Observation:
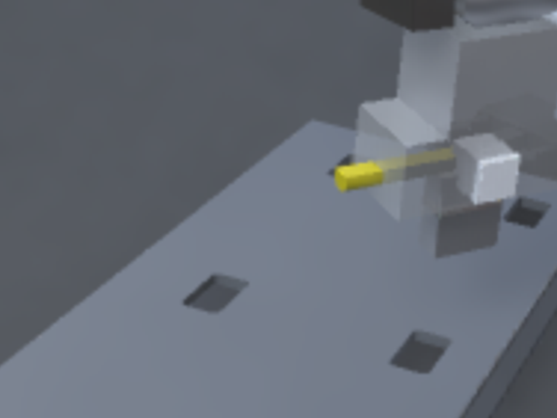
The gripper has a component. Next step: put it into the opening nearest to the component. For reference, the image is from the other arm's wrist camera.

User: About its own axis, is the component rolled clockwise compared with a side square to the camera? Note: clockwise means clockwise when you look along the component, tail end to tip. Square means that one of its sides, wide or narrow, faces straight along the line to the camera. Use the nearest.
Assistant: no

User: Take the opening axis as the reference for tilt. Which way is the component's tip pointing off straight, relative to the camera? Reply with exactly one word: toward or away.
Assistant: away

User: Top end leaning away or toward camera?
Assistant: toward

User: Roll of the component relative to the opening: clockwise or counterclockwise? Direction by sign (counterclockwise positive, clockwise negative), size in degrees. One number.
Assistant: -39.9

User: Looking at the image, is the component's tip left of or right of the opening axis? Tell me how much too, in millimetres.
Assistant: right, 3.3 mm

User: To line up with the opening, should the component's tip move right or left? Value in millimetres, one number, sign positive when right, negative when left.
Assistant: -3.3

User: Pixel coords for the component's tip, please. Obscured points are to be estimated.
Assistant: (456, 244)

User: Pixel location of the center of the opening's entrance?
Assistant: (421, 351)

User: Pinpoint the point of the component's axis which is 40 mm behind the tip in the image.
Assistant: (486, 29)

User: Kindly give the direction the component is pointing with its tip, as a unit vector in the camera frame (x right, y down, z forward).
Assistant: [-0.10, 0.88, 0.47]

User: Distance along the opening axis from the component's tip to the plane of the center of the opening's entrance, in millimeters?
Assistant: 21.1 mm

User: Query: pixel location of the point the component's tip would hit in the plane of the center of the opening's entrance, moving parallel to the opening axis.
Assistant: (440, 352)

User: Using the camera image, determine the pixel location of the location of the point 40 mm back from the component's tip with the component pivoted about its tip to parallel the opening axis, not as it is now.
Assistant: (491, 22)
